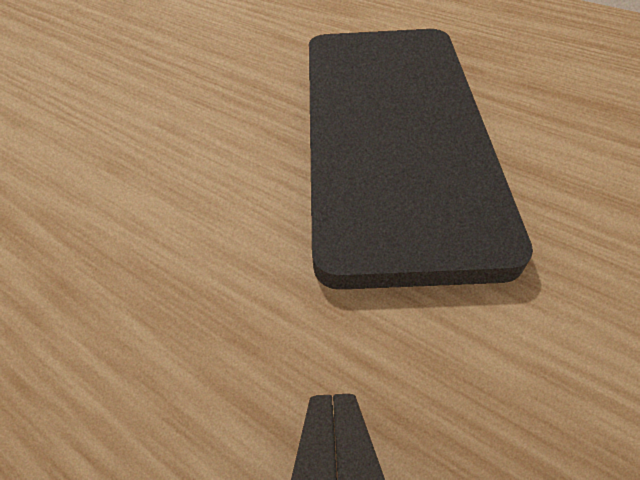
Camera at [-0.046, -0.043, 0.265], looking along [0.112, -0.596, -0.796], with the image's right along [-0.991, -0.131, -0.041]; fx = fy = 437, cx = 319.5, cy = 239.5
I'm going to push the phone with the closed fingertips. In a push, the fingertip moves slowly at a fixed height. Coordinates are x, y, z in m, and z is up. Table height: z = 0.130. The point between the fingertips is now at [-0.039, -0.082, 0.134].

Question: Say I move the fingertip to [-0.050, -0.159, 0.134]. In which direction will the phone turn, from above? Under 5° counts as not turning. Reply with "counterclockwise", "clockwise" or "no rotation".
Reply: no rotation
